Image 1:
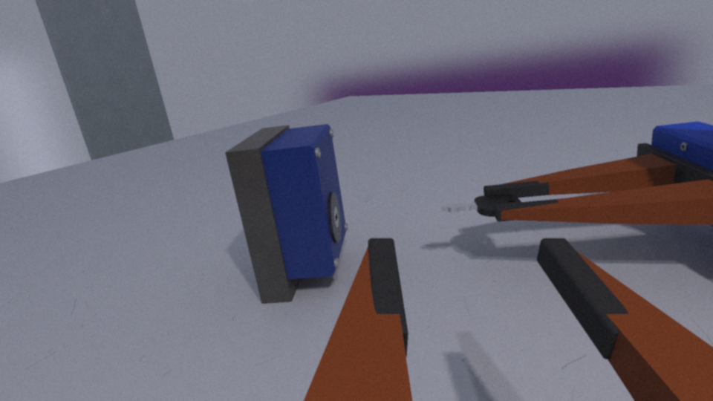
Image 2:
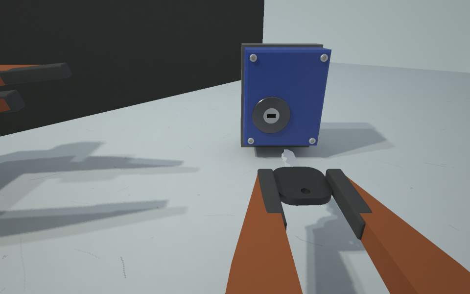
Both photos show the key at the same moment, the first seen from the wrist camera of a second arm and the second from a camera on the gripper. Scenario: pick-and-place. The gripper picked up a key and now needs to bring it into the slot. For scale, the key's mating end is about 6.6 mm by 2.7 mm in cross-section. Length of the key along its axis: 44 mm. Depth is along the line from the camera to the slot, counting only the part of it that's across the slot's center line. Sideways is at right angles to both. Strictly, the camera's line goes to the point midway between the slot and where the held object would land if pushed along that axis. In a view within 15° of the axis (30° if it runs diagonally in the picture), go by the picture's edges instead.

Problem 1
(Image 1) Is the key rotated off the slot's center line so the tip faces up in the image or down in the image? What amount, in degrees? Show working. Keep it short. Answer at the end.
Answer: Tip at (442, 208)
20 mm back along its center line: (477, 206)
If it were straight, that would be at (477, 205)
The difference has a component of 0.8 px down in the image
At about 1.74 px/mm, that's 0.8 / 1.74 = 0.5 mm
Its tail end leans asin(0.5 / 20) = 1° that way, so its tip points up in the image
Answer: up, 1°
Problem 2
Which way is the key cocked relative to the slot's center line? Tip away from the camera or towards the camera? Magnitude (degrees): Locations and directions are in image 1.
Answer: towards, 3°
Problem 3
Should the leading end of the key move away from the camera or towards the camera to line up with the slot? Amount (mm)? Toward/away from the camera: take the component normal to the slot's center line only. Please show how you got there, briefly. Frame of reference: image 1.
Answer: Image 1: tip at (442, 208), slot at (336, 217)
Image 2: tip at (285, 151), slot at (271, 116)
Let g be the gap along the axis, d the offset away from image 1's camera, and s the offset downward in image 1
s ≈ 0.8 mm
In image 1 it looks 61.5 mm out along the axis: 0.98 g + 0.18 d = 61.5
In image 2 it looks -0.4 mm across the axis (right is positive): 0.69 d - 0.73 s = -0.4
Solving: g = 62.7 mm, d = 0.3 mm
Answer: towards, 0.3 mm
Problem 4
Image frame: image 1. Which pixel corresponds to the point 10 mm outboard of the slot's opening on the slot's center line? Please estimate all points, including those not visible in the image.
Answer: (352, 215)
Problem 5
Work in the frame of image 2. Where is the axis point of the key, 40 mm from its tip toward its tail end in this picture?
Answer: (305, 195)
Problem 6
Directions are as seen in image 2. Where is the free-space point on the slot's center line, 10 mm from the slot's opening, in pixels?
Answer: (273, 120)
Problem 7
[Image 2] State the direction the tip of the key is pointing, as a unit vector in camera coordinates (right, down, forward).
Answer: [-0.04, -0.46, 0.89]
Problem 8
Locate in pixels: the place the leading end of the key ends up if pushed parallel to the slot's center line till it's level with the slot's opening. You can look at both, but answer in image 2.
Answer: (271, 117)
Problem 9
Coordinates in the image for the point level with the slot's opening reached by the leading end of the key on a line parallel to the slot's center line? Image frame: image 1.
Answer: (336, 218)
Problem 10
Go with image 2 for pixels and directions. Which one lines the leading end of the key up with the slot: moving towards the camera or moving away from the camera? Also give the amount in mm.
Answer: towards, 0.8 mm
